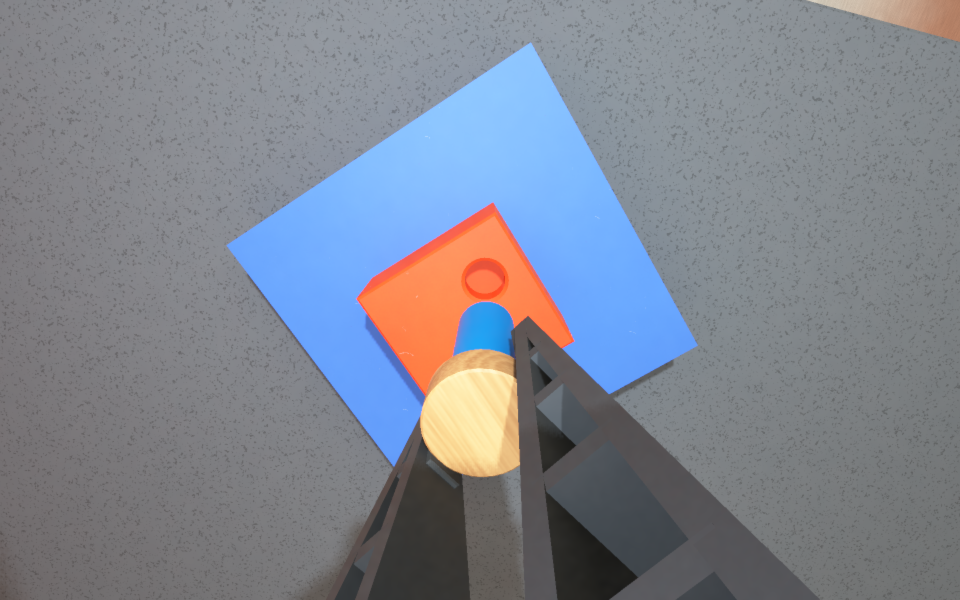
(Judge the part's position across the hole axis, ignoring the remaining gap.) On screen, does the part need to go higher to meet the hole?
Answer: No
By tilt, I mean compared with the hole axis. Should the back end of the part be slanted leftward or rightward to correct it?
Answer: It should be slanted rightward.
